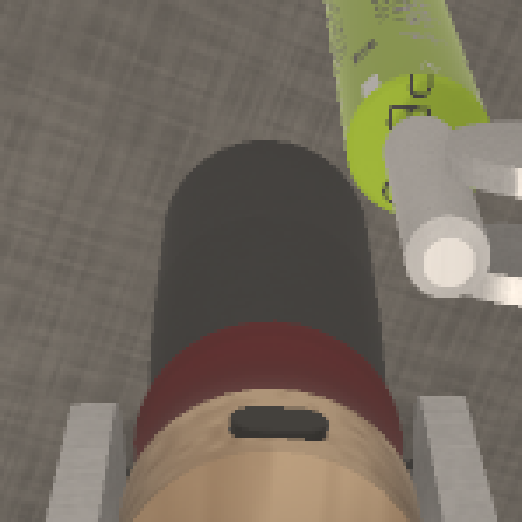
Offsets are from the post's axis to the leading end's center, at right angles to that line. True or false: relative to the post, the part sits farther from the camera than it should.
False
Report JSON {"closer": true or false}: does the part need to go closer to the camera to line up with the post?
{"closer": false}
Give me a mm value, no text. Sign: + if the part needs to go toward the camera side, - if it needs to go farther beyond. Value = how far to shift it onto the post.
-6
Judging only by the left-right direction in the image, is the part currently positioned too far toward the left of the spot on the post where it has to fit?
Yes
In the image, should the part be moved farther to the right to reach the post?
Yes
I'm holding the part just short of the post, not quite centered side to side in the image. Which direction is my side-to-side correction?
Rightward.
